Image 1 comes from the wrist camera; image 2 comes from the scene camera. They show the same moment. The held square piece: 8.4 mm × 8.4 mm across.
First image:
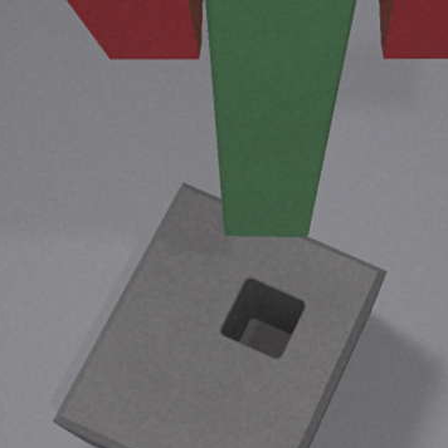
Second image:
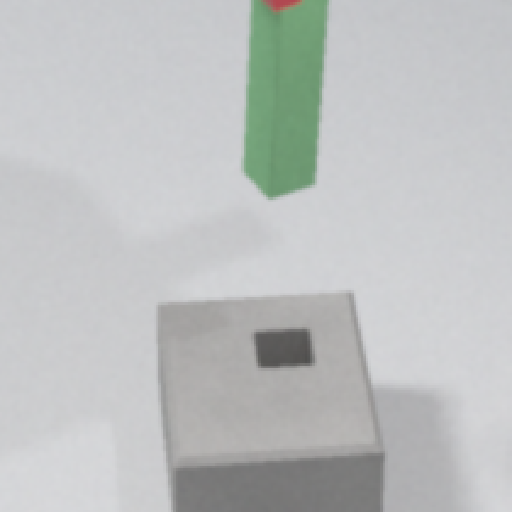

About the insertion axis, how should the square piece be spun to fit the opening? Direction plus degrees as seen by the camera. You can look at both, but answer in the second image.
CW 24.9°
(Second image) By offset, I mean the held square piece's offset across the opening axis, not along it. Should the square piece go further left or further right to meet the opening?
right
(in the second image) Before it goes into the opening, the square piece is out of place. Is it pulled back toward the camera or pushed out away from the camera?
Pushed out
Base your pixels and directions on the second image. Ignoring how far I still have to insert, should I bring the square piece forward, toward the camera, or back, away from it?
I should bring it forward.
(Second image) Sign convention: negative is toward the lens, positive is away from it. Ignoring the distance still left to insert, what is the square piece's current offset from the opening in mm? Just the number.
3
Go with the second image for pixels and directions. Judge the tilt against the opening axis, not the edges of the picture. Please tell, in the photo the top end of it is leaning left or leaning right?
right
